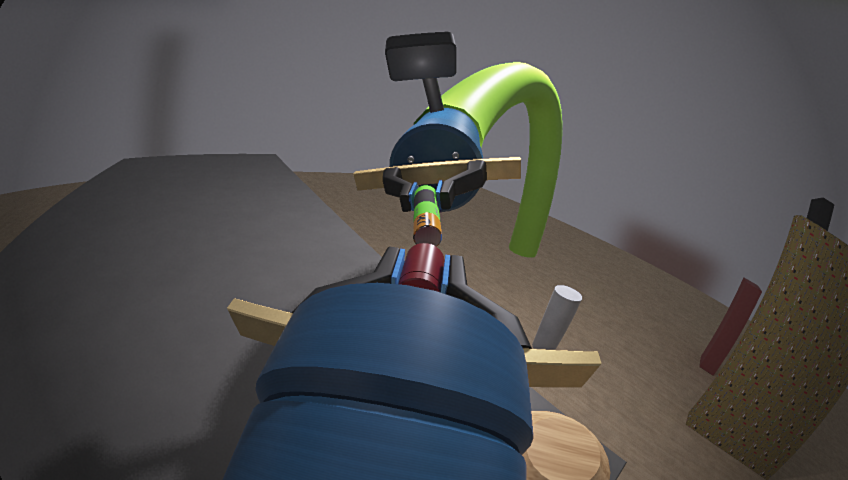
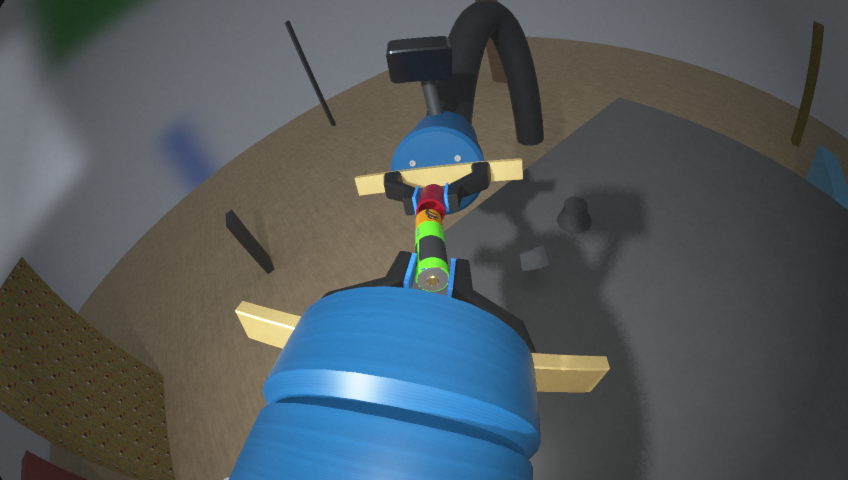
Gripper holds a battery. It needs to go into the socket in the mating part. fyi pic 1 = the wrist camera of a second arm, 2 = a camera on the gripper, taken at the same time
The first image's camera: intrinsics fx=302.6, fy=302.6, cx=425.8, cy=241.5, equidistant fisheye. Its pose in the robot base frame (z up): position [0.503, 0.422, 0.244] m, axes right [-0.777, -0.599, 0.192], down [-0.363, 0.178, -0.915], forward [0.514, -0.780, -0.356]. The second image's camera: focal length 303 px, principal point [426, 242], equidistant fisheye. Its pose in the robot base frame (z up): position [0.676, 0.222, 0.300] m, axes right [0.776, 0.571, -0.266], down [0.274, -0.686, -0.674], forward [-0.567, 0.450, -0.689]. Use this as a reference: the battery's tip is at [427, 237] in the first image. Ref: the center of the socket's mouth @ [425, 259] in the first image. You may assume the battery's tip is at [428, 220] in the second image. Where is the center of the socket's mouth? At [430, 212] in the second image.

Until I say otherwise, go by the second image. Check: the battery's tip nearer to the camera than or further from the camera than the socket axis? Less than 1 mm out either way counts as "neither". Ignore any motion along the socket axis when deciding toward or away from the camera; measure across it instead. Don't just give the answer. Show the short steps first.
The second image: leading end at [428, 220], socket at [430, 212]
The first image: leading end at [427, 237], socket at [425, 259]
Let g be the gap along the axis, d the offset away from the second image's camera, and s the offset to the right in the second image
s ≈ -0.2 mm
In the second image it looks 4.5 mm out along the axis: 0.47 g + 0.88 d = 4.5
In the first image it looks 10.5 mm out along the axis: 0.61 g - 0.73 d - 0.32 s = 10.5
Solving: g = 14.2 mm, d = -2.5 mm
=> Nearer
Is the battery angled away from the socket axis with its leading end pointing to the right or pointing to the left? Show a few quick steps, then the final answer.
Leading end at [428, 220]
50 mm back along its center line: [432, 279]
If it were straight, that would be at [416, 279]
The difference has a component of 16.4 px to the right
At about 2.42 px/mm, that's 16.4 / 2.42 = 6.8 mm
Its rear end leans asin(6.8 / 50) = 8° that way, so its leading end points to the left
=> Left
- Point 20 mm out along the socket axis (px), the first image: [429, 235]
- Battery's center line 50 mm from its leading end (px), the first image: [425, 195]
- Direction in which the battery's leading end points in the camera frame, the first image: [0.02, 0.55, -0.84]
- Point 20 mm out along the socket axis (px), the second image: [426, 229]
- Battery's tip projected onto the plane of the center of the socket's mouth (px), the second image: [431, 208]
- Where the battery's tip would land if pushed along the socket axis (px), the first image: [424, 254]
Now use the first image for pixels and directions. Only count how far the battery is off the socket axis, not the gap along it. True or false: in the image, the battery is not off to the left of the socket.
False
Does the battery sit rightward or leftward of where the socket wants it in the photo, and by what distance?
Leftward, 0.9 mm
